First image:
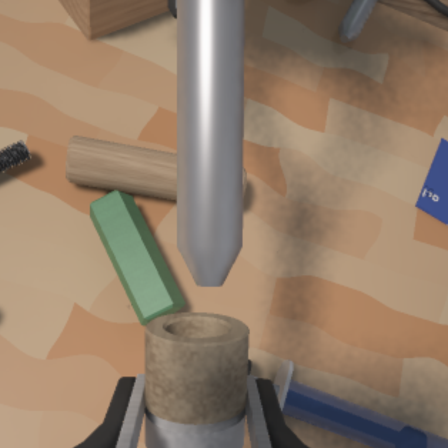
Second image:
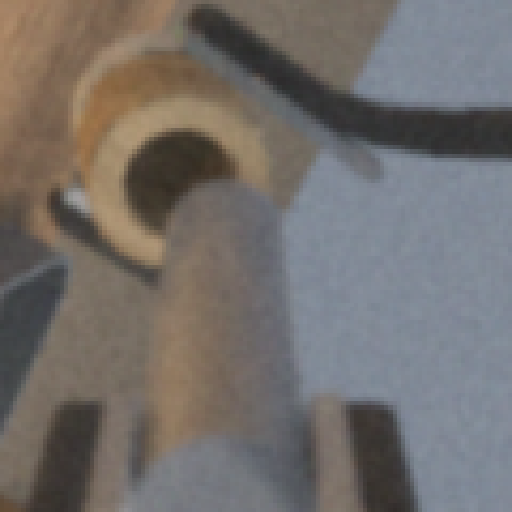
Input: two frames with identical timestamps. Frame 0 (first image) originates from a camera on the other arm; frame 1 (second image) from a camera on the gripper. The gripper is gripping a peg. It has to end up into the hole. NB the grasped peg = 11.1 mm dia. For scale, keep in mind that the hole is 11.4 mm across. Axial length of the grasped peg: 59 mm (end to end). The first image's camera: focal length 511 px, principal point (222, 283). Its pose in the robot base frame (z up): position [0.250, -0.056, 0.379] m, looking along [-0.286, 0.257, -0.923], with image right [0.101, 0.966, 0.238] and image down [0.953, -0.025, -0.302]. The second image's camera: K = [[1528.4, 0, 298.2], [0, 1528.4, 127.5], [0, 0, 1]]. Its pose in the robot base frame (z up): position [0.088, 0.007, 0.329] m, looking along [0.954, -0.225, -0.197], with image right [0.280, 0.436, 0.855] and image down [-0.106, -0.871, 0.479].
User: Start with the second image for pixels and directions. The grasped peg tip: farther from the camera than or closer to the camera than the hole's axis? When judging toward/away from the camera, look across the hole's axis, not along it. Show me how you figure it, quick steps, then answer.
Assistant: The second image: tip at (226, 215), hole at (179, 183)
The first image: tip at (209, 286), hole at (197, 326)
Let g be the gap along the axis, d the offset away from the second image's camera, and s the offset to the right in the second image
s ≈ 3.2 mm
In the second image it looks 4.4 mm out along the axis: 0.39 g + 0.92 d - 0.02 s = 4.4
In the first image it looks 6.8 mm out along the axis: 0.95 g - 0.25 d - 0.17 s = 6.8
Solving: g = 8.1 mm, d = 1.4 mm
Answer: farther
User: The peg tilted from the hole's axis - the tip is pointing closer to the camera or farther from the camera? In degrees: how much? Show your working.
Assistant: If it were straight, the peg would be seen about 25° from end-on
It's seen about 18° from end-on
Its tail end leans 25 - 18 = 7° closer to the camera, so its tip points farther from the camera
Answer: farther, 7°
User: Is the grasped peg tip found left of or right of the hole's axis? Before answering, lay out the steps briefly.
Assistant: Tip at (226, 215), hole at (179, 183)
Gap along the axis ≈ 8.2 mm
Pushed straight in, it lands at (214, 184)
Its miss has a component of 32.4 px right
Scale that way ≈ 9.99 px/mm
Offset = 32.4 / 9.99 = 3.2 mm
Answer: right
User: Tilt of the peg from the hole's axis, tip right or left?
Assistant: right
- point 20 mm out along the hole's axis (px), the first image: (200, 213)
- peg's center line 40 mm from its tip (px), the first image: (210, 45)
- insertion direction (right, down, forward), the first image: [-0.03, 0.97, 0.23]
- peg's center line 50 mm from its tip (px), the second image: (224, 453)
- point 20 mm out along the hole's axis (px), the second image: (207, 267)
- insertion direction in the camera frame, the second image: [-0.20, -0.34, 0.92]
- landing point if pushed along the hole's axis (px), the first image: (208, 331)
